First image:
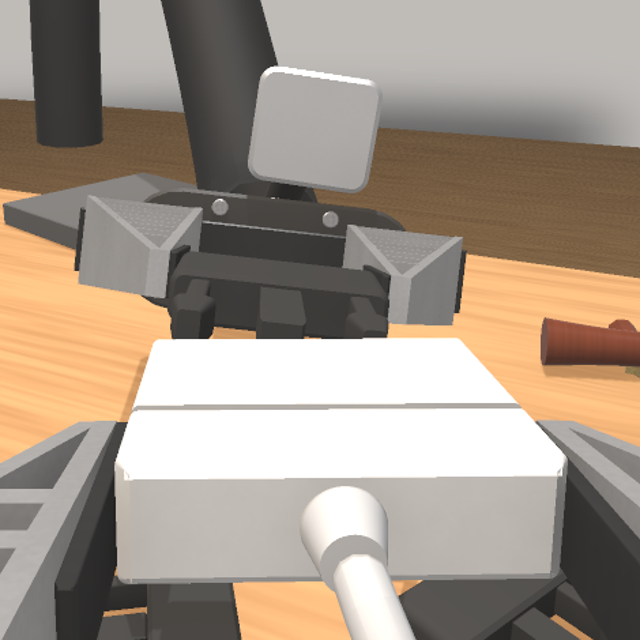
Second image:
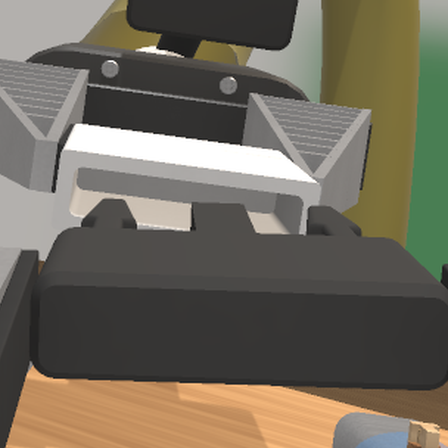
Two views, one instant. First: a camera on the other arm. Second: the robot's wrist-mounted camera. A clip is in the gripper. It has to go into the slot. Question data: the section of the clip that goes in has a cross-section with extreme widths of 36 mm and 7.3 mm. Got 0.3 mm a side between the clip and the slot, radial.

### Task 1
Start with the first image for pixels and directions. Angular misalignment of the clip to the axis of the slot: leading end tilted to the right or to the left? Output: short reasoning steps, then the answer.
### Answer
Leading end at (280,343)
30 mm back along its center line: (277,296)
If it were straight, that would be at (271,294)
The difference has a component of 5.7 px to the right
At about 5.24 px/mm, that's 5.7 / 5.24 = 1.1 mm
Its rear end leans asin(1.1 / 30) = 2° that way, so its leading end points to the left
Answer: left

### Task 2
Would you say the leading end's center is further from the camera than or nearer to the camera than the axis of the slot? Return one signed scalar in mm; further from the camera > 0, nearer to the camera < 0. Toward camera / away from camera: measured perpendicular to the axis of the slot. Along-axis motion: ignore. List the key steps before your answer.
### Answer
The first image: leading end at (280,343), slot at (307,384)
The second image: leading end at (216,227), slot at (187,205)
Let g be the gap along the axis, d the offset away from the first image's camera, and s the offset to the right in the first image
s ≈ -2.6 mm
In the first image it looks 7.0 mm out along the axis: 0.36 g - 0.93 d - 0.03 s = 7.0
In the second image it looks 4.2 mm out along the axis: 0.22 g + 0.75 d - 0.62 s = 4.2
Solving: g = 16.0 mm, d = -1.2 mm
Answer: -1.2

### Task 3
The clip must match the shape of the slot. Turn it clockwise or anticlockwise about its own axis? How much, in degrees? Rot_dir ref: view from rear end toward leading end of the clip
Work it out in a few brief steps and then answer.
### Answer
Across its leading end, its midline runs from (175,331) to (384,354)
Matched to the slot, that would run from (175,342) to (385,343)
So it's rolled about 6° anticlockwise
Answer: clockwise, 6 deg

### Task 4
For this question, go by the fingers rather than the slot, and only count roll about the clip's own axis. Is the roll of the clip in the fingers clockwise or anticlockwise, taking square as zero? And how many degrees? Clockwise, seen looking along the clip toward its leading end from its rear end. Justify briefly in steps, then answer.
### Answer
Across its leading end, its midline runs from (175,331) to (384,354)
Square in the fingers, that would run from (175,331) to (384,354)
So it's rolled about 0°
Answer: 0 deg

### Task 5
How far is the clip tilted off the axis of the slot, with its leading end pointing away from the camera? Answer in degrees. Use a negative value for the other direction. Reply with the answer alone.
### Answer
-1
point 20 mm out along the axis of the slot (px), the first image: (296,339)
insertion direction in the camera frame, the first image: [0.03, 0.17, -0.98]
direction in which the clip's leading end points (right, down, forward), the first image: [-0.01, 0.16, -0.99]
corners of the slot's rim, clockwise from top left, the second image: (74,166), (304,196), (297,245), (67,215)
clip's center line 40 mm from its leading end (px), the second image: (244,333)
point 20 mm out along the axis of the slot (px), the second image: (198,237)
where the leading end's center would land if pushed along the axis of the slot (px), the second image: (205,204)
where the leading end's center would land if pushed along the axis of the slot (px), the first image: (287,379)
